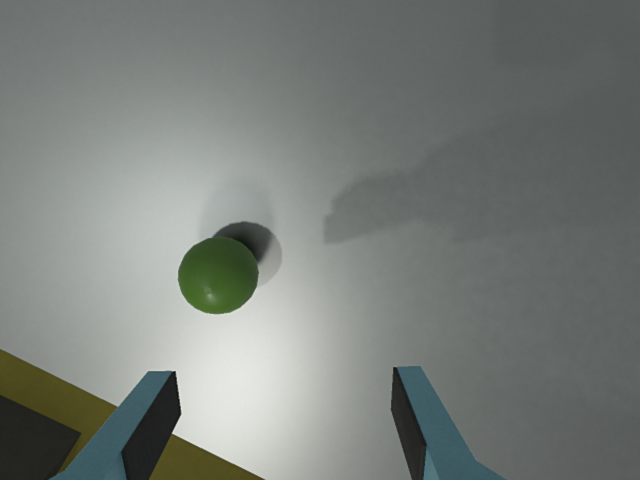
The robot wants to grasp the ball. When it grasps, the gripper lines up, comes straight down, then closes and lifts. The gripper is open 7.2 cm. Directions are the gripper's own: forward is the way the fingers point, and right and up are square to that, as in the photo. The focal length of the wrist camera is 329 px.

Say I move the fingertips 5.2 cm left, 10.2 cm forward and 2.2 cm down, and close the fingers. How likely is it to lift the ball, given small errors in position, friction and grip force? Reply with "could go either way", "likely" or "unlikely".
could go either way

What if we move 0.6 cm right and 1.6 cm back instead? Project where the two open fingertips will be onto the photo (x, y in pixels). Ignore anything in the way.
[176, 432] and [423, 426]

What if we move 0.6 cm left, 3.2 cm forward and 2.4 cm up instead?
[188, 288] and [362, 286]
